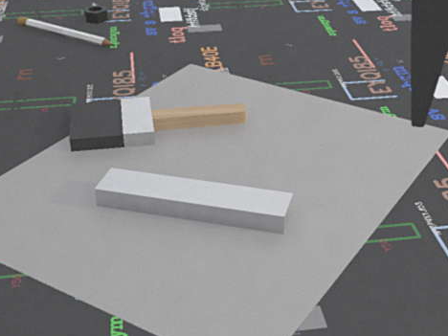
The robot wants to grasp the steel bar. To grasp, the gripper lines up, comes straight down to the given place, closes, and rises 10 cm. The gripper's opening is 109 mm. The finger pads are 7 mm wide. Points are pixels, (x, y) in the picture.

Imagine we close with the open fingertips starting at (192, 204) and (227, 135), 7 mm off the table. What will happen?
A finger hits the steel bar on the way in.
